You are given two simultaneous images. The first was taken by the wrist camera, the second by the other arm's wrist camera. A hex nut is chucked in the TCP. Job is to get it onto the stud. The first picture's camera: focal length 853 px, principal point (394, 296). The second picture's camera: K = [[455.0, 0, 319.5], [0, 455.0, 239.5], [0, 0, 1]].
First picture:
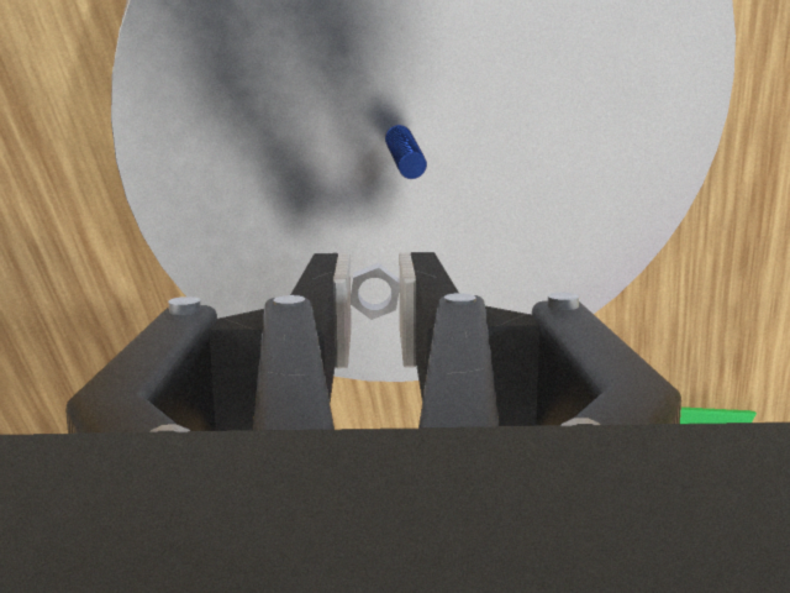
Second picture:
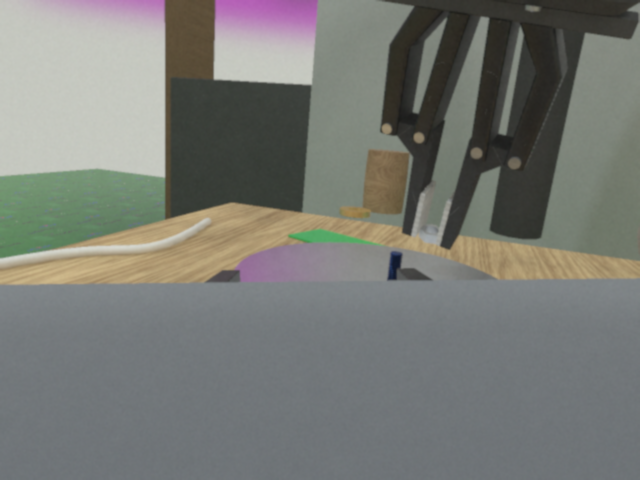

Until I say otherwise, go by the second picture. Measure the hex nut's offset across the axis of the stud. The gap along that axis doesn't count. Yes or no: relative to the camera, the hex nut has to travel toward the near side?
Yes
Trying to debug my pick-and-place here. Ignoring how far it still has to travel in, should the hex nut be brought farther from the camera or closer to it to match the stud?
Closer
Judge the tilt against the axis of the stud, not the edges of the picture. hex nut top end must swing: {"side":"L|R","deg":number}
{"side":"L","deg":4}
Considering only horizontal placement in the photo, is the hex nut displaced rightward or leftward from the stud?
It's displaced rightward.
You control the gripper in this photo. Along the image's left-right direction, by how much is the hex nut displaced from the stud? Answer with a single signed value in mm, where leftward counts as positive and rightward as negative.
-14.4 mm
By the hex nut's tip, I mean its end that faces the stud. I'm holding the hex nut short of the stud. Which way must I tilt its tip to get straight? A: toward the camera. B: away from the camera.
A
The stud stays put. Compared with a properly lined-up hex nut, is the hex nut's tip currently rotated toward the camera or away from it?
The tip is rotated 21° away from the camera.
